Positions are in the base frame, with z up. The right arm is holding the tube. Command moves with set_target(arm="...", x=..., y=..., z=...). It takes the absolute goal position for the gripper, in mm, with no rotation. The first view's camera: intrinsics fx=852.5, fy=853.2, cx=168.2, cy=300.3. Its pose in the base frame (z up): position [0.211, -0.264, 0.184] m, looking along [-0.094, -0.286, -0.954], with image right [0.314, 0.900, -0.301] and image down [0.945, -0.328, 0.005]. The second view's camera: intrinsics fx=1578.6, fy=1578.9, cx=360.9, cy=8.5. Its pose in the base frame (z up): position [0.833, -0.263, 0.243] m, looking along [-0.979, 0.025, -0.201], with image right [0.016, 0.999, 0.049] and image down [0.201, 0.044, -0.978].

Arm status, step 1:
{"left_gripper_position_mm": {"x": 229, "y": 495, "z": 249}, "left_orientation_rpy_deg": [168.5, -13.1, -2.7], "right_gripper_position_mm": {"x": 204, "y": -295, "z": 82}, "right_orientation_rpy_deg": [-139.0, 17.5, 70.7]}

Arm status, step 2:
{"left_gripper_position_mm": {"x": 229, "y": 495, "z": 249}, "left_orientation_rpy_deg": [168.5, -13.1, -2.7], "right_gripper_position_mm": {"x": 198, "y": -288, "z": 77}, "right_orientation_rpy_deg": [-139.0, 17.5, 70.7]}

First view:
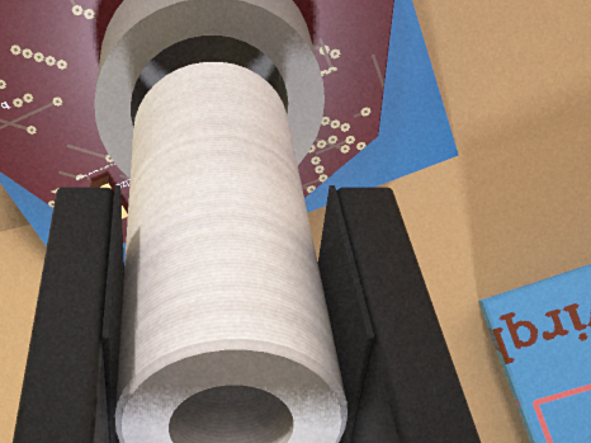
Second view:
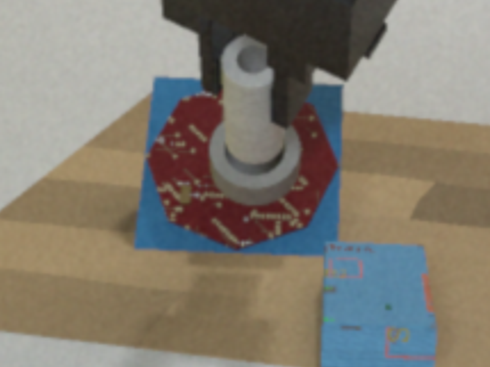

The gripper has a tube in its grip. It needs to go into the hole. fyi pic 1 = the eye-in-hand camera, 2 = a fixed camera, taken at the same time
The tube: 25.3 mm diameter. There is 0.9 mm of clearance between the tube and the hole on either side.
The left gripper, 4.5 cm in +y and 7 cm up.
set_target(arm="left", x=229, y=540, z=319)
